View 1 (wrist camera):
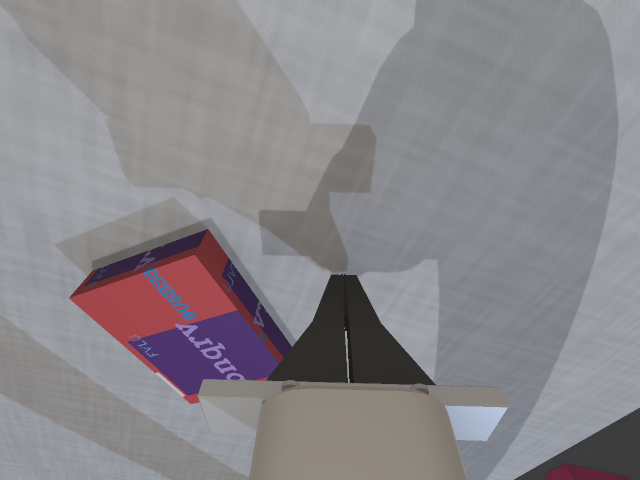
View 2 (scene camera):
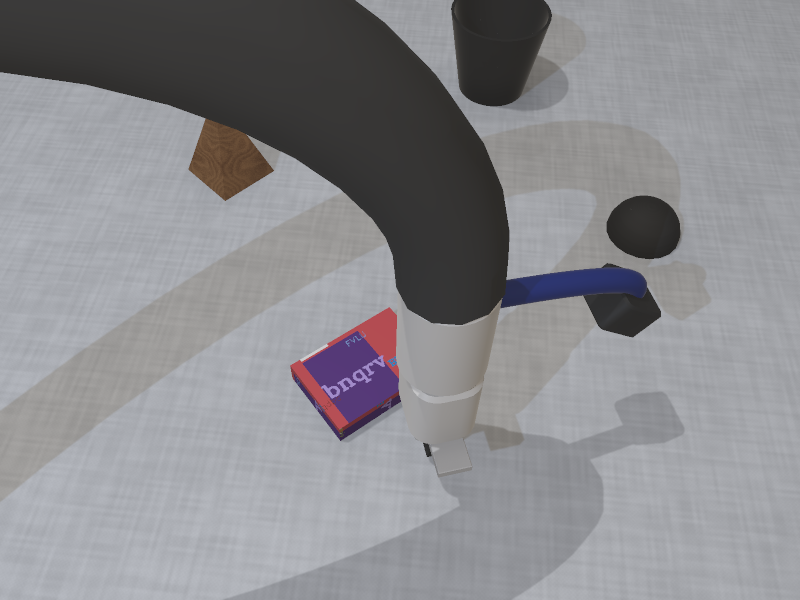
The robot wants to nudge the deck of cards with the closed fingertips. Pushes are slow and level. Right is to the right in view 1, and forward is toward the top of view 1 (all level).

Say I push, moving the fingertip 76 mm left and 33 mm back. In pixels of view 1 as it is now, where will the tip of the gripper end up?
(185, 328)

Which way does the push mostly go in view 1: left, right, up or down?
left

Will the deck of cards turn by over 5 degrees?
No.
